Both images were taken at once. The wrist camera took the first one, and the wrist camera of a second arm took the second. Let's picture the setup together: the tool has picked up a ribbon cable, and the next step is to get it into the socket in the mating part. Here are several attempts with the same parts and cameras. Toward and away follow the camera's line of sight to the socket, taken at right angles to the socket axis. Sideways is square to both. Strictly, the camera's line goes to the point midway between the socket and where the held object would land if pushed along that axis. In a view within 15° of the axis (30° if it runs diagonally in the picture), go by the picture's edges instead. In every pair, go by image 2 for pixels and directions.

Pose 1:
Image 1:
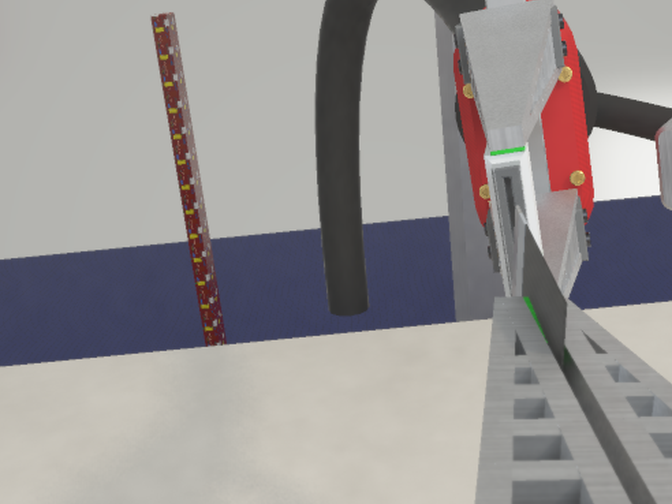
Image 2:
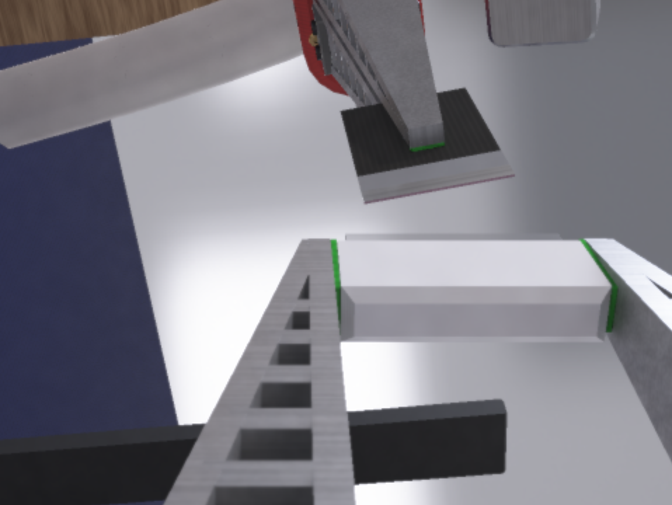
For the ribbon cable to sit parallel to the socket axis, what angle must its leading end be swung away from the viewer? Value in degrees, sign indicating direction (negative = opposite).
-9.6

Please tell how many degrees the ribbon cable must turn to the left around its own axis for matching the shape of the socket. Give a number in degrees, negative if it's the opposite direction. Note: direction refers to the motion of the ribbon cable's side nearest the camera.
-10.0

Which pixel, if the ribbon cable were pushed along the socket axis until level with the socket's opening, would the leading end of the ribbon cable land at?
[463, 248]

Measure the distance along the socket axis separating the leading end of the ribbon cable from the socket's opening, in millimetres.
28 mm

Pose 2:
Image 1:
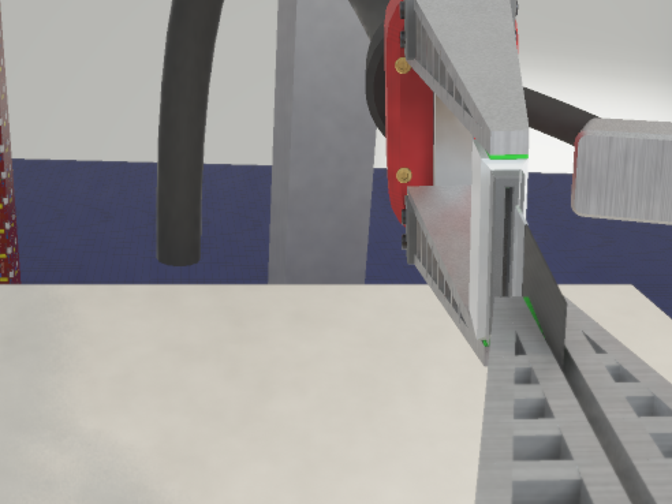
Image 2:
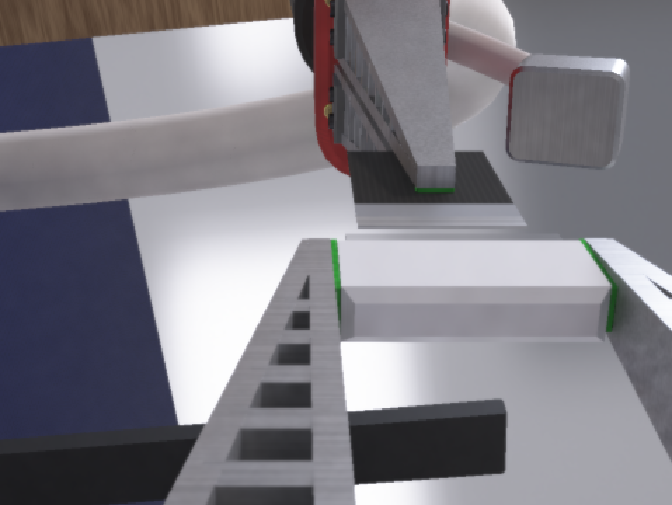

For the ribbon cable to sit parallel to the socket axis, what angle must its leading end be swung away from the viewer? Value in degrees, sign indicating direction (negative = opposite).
0.0

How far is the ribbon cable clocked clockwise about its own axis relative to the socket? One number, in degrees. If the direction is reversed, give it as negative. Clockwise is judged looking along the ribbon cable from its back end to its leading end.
0.0

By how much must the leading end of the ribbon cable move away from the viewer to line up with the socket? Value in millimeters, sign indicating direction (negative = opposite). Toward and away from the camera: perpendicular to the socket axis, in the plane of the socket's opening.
0

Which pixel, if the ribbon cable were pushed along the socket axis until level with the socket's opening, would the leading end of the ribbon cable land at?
[450, 249]

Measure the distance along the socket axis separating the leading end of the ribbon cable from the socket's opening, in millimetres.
9 mm
